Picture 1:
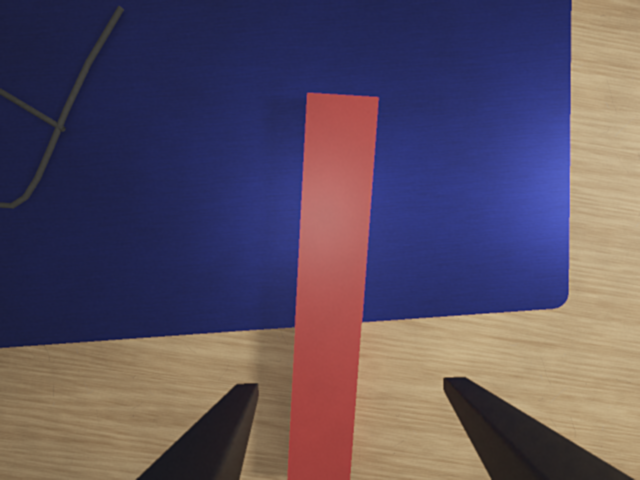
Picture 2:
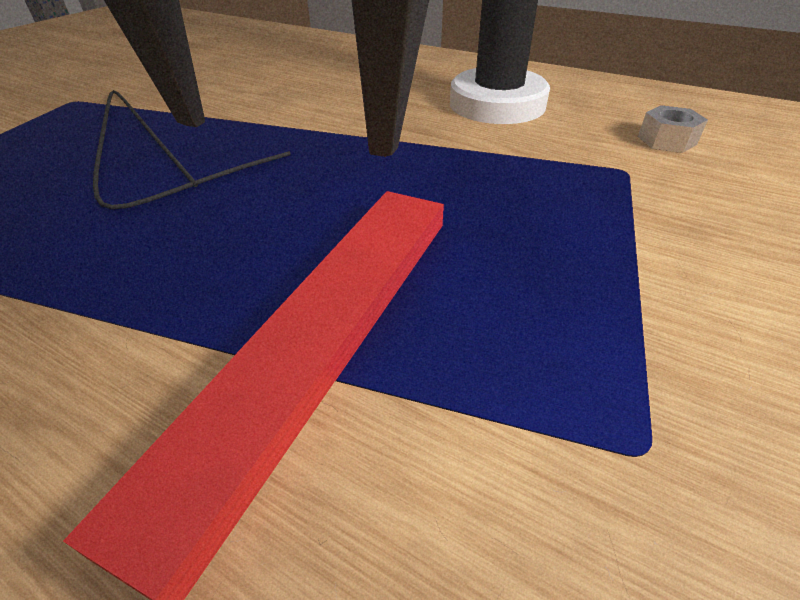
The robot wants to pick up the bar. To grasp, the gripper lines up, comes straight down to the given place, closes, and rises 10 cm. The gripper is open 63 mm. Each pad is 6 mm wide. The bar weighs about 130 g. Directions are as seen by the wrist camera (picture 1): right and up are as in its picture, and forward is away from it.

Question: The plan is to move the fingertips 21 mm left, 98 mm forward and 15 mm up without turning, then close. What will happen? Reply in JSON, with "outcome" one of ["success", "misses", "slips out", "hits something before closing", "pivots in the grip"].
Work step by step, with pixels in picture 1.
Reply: Open fingertips: (251, 299) and (355, 296)
Their height above the table: 4 mm
Way in: a finger hits the bar at (363, 305).
Answer: {"outcome": "hits something before closing"}

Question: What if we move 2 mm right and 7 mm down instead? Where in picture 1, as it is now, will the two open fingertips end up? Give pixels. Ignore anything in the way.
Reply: (264, 410) and (448, 404)

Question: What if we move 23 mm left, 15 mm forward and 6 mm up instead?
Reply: (203, 358) and (368, 353)

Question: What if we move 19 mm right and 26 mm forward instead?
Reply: (315, 363) and (467, 359)

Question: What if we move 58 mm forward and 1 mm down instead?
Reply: (278, 344) and (405, 340)
